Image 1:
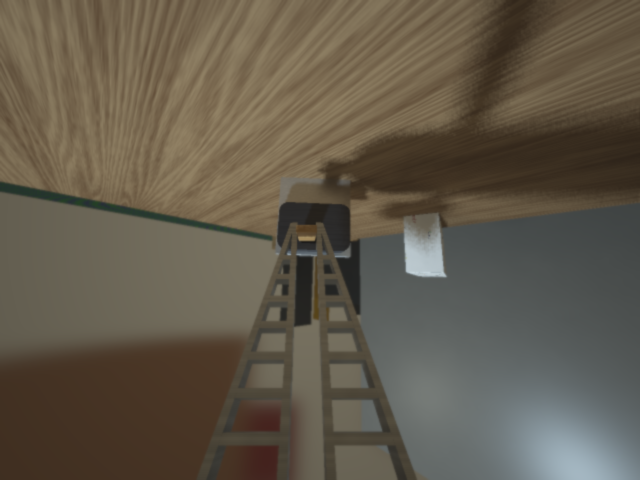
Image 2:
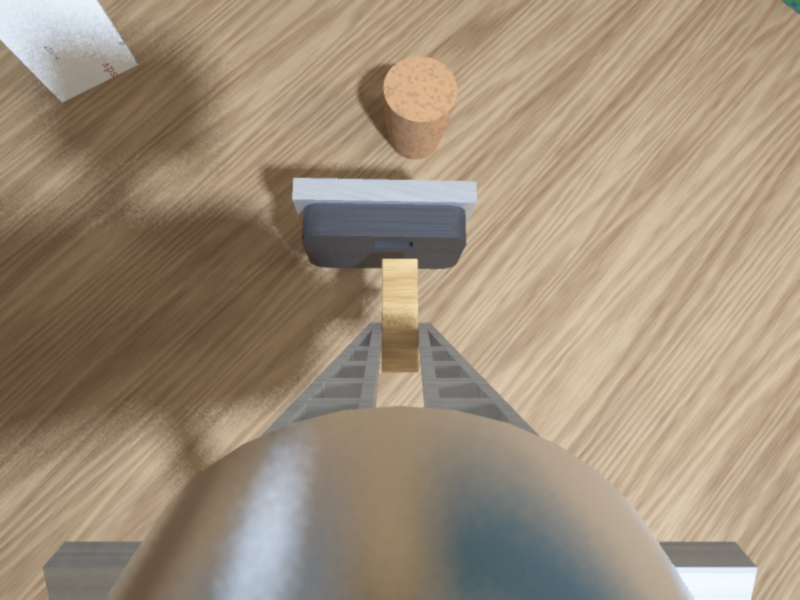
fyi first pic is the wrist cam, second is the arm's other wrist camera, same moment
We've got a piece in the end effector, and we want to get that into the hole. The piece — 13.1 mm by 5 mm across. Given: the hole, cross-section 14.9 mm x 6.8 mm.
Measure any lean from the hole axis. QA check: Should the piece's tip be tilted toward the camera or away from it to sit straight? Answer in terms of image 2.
The tip should be tilted 4° toward the camera.

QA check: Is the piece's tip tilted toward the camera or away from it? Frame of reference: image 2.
The tip is tilted 4° away from the camera.

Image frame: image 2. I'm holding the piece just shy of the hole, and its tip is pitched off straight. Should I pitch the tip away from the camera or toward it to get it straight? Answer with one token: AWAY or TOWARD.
TOWARD

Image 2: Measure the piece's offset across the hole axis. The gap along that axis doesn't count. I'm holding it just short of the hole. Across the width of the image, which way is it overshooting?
To the right.
